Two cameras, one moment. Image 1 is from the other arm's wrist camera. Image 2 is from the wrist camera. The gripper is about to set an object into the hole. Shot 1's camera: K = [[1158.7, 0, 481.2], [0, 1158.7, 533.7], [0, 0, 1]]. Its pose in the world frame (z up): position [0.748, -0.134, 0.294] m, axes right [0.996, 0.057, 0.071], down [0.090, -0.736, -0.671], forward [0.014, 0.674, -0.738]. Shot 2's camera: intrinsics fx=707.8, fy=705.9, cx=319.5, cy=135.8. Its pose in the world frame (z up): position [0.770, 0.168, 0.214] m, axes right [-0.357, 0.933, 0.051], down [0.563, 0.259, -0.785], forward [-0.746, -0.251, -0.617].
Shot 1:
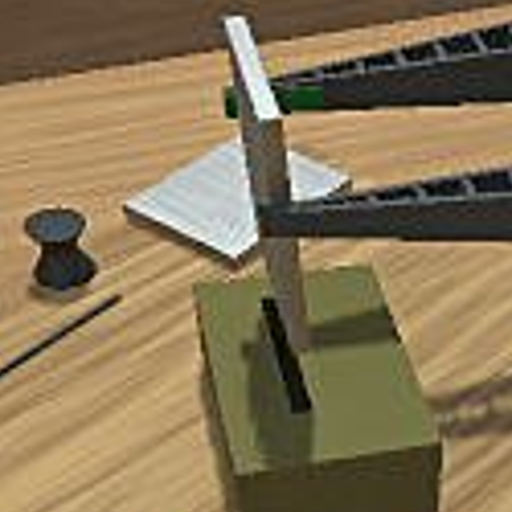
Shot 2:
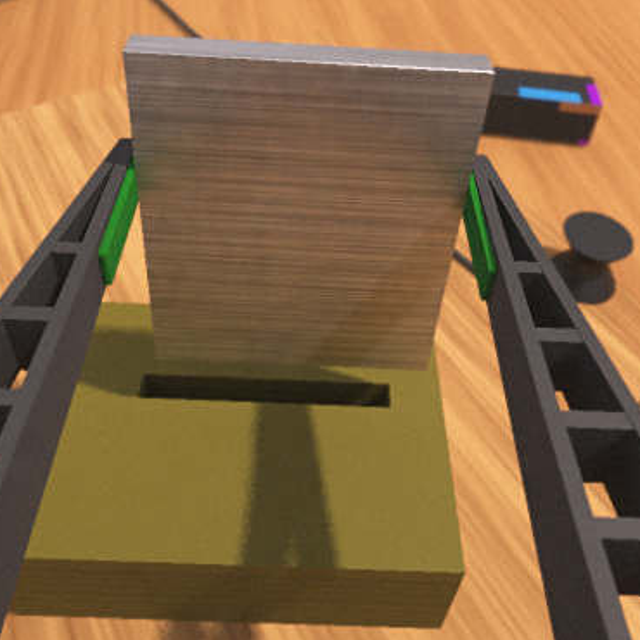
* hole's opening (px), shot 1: (285, 351)
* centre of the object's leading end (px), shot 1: (284, 295)
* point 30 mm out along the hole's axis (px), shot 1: (279, 265)
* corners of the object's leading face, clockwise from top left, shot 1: (259, 245), (276, 242), (312, 351), (292, 355)
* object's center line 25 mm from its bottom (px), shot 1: (273, 220)
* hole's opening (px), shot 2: (265, 390)
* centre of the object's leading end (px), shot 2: (292, 354)
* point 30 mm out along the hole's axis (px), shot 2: (266, 302)
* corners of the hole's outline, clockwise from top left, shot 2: (143, 373), (388, 383), (390, 407), (137, 397)
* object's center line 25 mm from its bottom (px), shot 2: (297, 265)
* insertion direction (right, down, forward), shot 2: [-0.05, 0.79, 0.62]
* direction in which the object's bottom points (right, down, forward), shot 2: [-0.06, 0.82, 0.57]
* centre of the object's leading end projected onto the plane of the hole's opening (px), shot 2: (290, 397)
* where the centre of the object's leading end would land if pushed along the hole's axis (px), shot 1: (287, 339)
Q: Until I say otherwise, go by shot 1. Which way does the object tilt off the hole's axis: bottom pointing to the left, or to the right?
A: right
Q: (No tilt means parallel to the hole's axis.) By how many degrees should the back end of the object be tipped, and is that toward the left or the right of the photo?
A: 4°, toward the right.
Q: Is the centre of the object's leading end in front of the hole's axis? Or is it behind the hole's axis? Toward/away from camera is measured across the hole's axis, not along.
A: behind
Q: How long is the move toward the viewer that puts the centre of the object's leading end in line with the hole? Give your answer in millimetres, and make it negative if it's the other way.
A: 6
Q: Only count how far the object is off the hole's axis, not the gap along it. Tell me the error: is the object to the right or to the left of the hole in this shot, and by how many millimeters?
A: To the right, 1 millimeter
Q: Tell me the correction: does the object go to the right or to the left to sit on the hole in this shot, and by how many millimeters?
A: To the left, 1 millimeter
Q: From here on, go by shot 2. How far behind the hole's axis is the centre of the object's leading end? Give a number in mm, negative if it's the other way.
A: -2
